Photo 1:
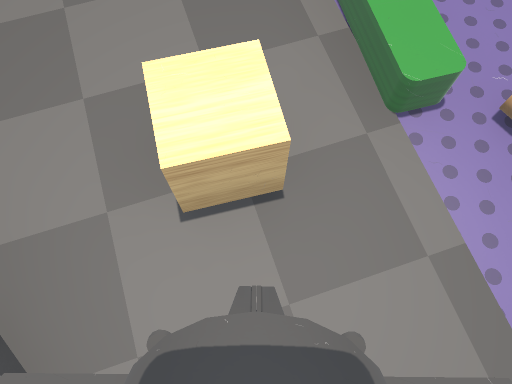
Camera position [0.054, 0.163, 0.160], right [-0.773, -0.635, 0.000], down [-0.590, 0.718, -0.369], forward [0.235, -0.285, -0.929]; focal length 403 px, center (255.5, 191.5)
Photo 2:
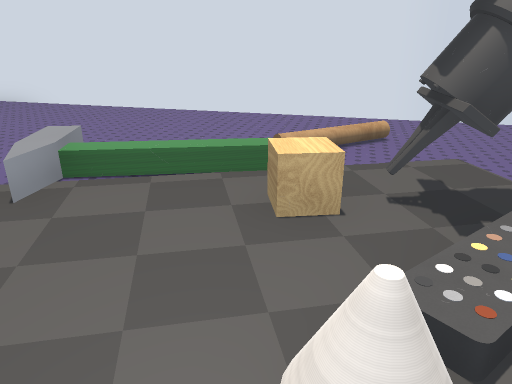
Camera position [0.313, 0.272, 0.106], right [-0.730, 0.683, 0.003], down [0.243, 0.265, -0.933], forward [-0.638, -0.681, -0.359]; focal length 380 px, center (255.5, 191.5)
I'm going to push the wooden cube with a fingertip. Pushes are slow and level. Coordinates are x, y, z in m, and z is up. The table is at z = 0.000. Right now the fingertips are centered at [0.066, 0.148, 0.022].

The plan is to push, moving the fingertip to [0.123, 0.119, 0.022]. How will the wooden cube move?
It slides, and turns clockwise by about 30° (seen from above).

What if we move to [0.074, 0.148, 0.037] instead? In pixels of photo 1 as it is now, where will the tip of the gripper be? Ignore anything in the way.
[235, 266]

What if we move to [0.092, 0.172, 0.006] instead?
[160, 303]
